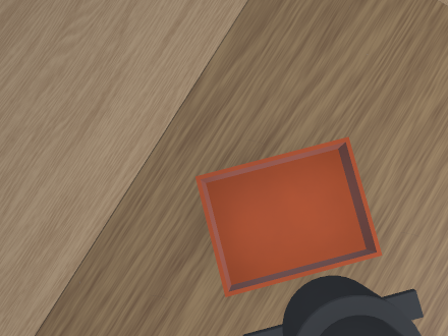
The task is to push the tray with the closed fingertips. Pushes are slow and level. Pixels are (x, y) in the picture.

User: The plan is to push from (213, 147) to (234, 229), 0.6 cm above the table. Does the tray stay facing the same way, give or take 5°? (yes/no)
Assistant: no
